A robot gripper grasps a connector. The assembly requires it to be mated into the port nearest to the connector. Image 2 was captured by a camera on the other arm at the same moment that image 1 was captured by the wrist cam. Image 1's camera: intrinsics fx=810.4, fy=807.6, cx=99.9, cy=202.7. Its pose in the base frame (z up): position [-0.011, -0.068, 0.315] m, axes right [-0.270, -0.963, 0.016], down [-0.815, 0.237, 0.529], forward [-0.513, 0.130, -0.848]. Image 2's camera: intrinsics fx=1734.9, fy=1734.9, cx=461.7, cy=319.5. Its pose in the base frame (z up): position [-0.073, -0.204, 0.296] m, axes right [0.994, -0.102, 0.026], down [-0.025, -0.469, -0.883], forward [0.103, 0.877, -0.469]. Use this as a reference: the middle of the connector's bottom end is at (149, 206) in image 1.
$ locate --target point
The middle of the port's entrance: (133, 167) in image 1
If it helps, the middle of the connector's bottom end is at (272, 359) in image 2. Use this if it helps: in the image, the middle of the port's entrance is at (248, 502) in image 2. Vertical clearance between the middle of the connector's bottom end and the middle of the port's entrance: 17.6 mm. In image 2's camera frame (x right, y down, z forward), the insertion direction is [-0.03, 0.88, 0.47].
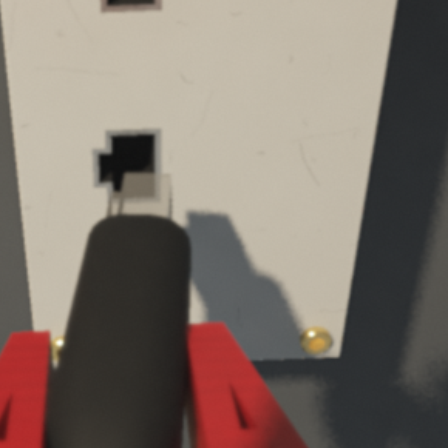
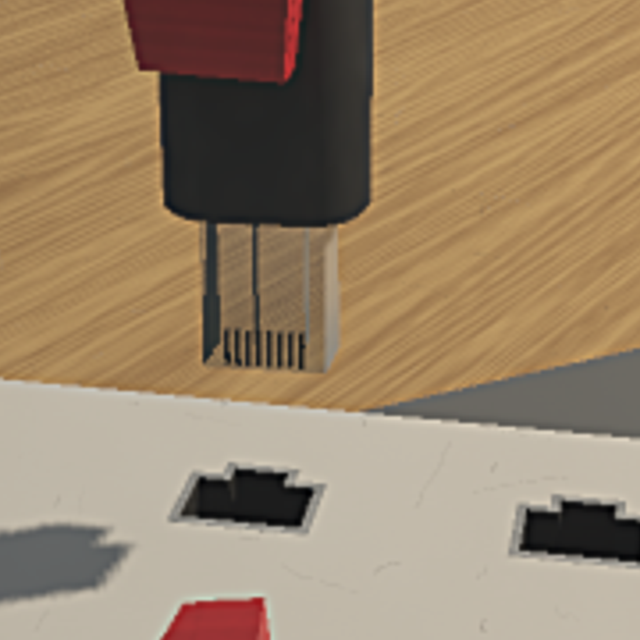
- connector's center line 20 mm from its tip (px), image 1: (136, 294)
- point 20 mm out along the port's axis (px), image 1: (140, 234)
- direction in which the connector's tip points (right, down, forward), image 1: [0.13, -0.55, 0.82]
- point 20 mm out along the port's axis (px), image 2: (241, 327)
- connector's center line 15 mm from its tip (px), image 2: (269, 206)
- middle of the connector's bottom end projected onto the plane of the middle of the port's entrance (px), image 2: (276, 513)
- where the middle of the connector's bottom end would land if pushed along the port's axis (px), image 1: (142, 149)

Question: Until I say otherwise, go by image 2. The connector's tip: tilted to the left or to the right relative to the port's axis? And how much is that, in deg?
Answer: left, 1°

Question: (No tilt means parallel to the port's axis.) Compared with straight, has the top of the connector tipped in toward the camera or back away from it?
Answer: It has tipped 9 degrees back away from the camera.

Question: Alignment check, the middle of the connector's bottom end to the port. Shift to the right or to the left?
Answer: left

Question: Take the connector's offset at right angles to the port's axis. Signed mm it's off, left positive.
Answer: -3 mm

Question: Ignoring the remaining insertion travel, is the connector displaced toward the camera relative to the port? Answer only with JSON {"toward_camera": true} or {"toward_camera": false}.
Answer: {"toward_camera": true}

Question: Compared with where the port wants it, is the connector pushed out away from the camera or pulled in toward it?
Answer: Pulled in

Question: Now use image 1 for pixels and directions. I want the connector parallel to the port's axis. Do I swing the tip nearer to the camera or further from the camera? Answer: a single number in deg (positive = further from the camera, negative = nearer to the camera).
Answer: 1

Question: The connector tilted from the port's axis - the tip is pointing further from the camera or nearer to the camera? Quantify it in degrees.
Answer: nearer, 1°
